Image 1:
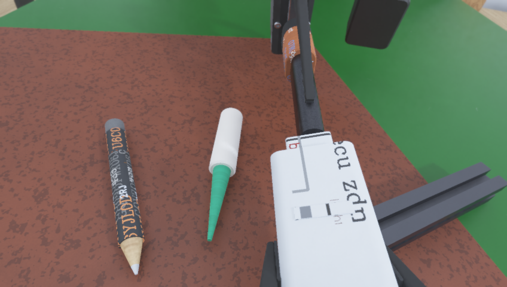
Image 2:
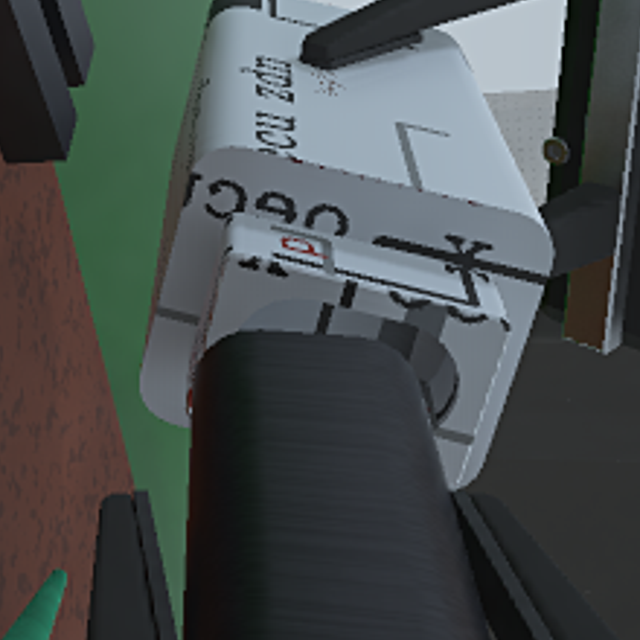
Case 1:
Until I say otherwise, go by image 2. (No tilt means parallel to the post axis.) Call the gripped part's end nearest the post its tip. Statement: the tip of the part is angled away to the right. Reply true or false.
false
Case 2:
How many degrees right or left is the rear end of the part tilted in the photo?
2° right.
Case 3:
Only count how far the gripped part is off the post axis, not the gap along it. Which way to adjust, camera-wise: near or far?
Near.
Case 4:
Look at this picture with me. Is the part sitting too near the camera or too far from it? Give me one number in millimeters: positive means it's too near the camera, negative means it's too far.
-3.4 mm
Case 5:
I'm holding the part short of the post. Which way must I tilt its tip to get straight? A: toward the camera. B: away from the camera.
A
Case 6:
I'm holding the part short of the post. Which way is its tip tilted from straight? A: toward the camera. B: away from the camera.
B
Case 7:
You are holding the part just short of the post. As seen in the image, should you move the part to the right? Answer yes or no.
No
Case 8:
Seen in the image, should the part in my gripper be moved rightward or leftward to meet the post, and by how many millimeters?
Leftward, 3.7 mm
